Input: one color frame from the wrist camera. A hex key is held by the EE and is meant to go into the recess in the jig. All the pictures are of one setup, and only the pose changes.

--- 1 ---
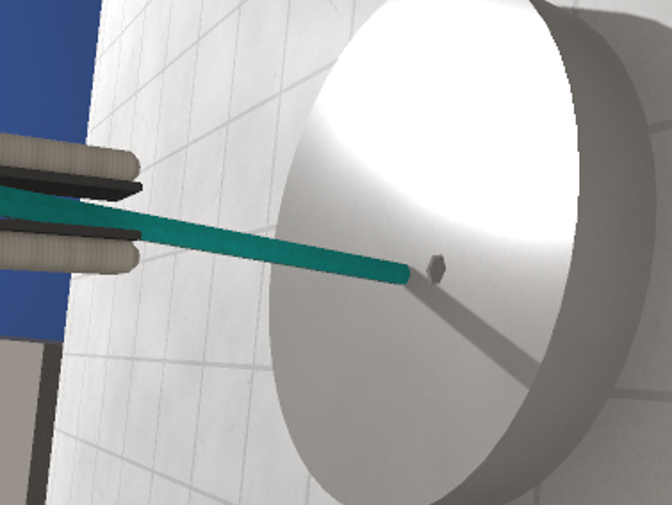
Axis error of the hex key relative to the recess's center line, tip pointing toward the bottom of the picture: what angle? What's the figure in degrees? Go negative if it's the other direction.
0

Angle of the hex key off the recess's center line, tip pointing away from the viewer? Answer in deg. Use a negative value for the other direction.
3

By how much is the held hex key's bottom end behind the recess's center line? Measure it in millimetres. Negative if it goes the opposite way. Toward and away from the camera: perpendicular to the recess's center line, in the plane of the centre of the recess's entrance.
8.4

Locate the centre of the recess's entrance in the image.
[435, 269]

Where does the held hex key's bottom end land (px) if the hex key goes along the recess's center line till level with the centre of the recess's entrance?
[406, 275]

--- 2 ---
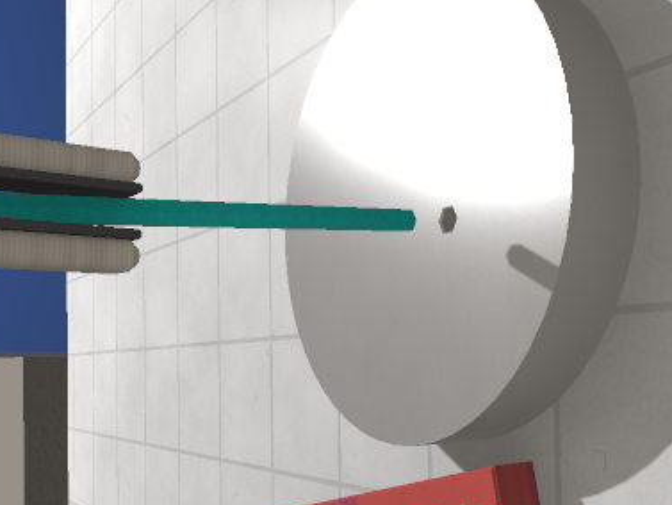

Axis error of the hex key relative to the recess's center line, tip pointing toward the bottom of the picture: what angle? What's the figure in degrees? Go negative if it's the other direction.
-4

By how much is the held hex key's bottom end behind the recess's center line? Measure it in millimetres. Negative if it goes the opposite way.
-4.1

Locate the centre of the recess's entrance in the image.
[447, 219]

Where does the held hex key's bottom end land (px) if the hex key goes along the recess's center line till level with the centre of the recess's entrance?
[460, 226]

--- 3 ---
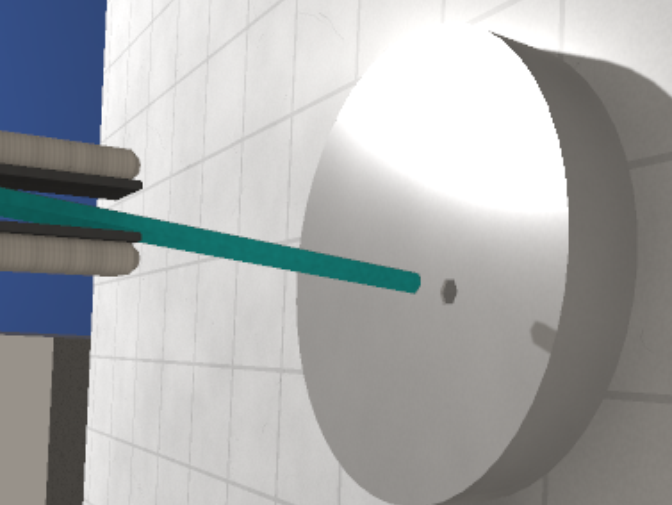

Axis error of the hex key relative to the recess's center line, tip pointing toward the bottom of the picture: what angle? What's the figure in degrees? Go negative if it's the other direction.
4

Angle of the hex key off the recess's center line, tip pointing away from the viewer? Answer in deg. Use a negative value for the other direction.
-1

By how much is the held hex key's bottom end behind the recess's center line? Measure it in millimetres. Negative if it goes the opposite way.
-8.3

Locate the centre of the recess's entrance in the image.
[448, 292]

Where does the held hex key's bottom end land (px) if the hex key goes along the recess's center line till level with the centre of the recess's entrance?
[476, 289]

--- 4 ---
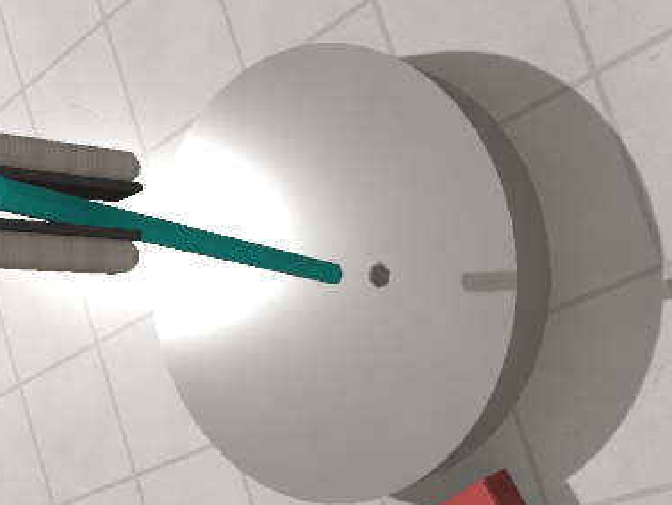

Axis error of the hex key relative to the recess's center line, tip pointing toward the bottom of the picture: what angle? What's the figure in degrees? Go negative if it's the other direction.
8

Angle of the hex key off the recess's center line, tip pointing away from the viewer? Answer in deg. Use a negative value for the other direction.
-1

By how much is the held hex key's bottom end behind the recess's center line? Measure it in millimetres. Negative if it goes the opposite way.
-0.3

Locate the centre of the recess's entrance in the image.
[379, 275]

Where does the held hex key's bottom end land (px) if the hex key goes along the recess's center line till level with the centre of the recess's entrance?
[380, 275]

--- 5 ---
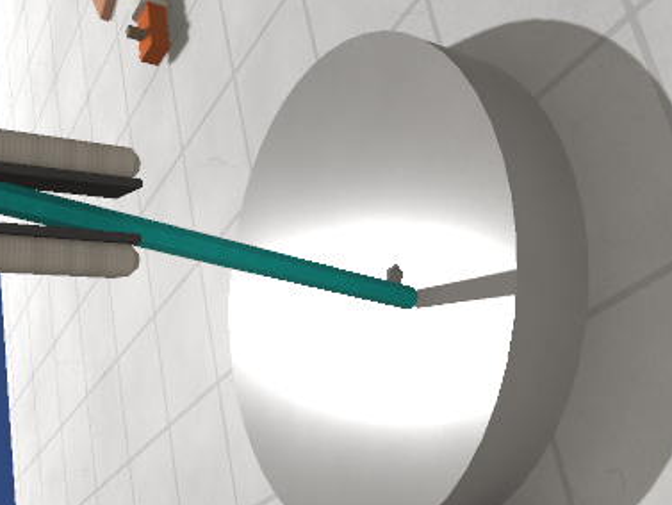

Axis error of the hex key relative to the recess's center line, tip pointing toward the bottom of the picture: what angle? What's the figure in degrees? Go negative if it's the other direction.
8

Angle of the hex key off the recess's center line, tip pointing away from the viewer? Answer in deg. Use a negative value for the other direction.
-5

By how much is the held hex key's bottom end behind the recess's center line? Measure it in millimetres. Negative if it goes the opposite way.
-6.2

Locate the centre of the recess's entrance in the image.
[394, 278]

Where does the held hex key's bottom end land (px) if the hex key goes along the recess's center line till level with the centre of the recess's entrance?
[414, 299]

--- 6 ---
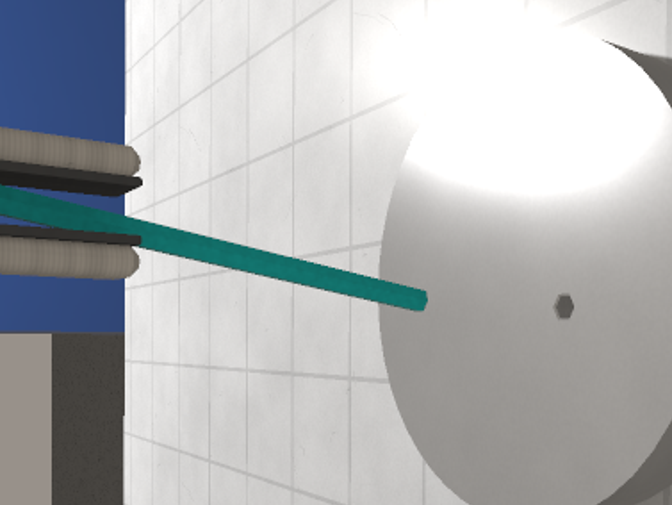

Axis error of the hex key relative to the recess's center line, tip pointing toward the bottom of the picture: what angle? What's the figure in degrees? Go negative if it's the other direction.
10

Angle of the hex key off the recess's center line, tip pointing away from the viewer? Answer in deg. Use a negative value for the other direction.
-5

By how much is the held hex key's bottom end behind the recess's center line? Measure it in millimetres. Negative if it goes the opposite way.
3.8

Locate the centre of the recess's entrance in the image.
[563, 307]

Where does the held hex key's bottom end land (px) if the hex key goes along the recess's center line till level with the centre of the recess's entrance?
[549, 307]

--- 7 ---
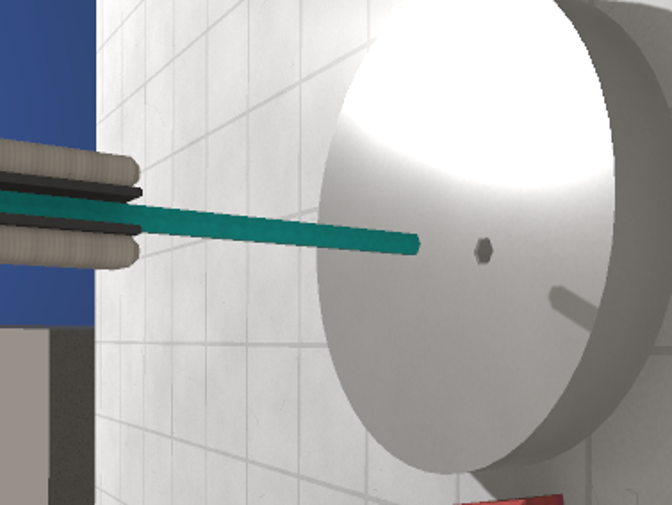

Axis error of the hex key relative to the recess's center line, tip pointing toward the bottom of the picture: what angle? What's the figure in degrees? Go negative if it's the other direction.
0

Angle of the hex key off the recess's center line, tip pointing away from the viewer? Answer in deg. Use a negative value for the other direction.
0

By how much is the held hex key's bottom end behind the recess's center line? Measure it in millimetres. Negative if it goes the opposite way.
0.0

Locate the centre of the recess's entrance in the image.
[483, 251]

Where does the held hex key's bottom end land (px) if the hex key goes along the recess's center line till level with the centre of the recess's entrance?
[483, 251]

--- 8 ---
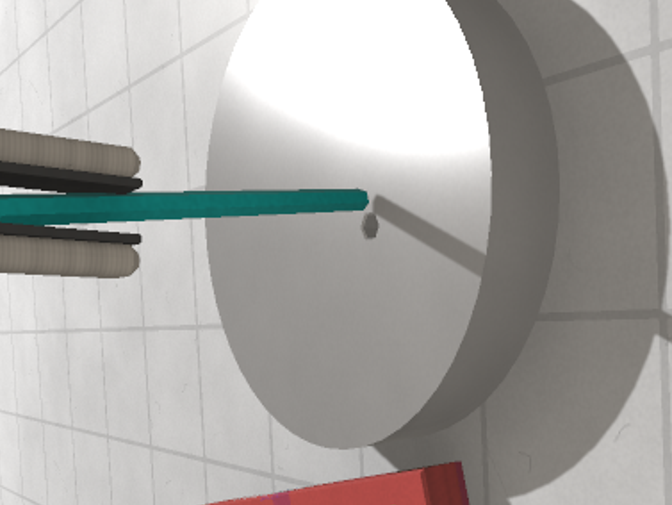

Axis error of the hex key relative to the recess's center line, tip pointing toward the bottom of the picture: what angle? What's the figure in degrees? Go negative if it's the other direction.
-4

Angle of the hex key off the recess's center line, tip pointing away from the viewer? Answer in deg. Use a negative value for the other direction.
11

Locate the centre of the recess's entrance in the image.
[369, 226]

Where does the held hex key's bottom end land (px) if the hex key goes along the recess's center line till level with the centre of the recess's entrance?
[369, 200]
